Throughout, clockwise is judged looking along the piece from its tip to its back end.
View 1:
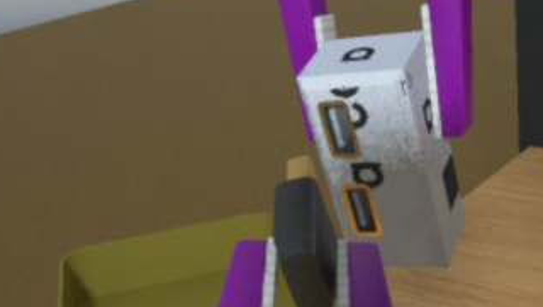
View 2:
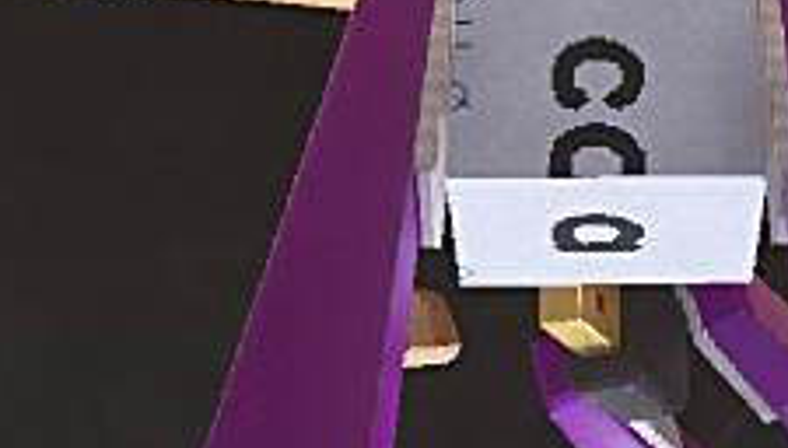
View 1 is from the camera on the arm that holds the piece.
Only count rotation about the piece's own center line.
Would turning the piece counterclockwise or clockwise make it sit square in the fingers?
Counterclockwise
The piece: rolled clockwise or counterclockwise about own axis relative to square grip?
Clockwise
